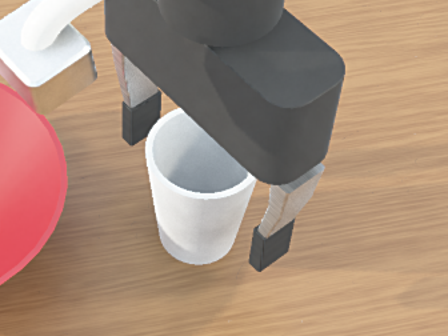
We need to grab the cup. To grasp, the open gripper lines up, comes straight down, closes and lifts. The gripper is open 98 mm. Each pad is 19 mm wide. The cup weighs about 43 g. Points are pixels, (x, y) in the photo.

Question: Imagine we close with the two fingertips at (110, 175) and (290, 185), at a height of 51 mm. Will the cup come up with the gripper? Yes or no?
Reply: Yes
